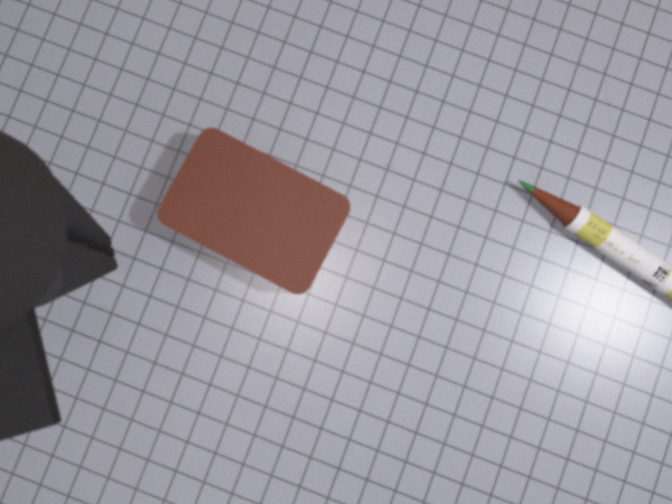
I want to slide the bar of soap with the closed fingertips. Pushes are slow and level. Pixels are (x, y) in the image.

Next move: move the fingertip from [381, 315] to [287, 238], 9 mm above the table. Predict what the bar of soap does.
It slides along with almost no turn.
